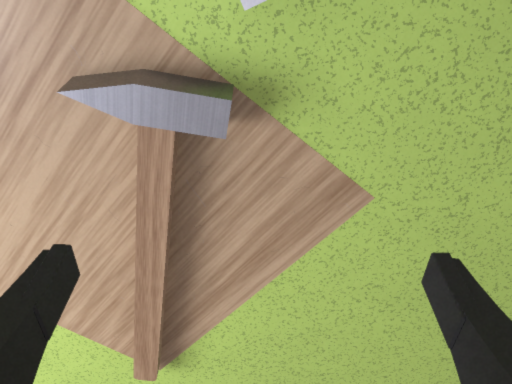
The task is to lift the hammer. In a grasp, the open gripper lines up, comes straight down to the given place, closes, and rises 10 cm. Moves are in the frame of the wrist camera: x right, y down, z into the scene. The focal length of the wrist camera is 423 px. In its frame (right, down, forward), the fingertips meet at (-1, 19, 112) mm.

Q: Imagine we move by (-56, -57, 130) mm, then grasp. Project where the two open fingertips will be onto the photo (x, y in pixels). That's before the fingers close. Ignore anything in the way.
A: (76, 123) and (237, 127)

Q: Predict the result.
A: It's held firmly, and lifts cleanly.
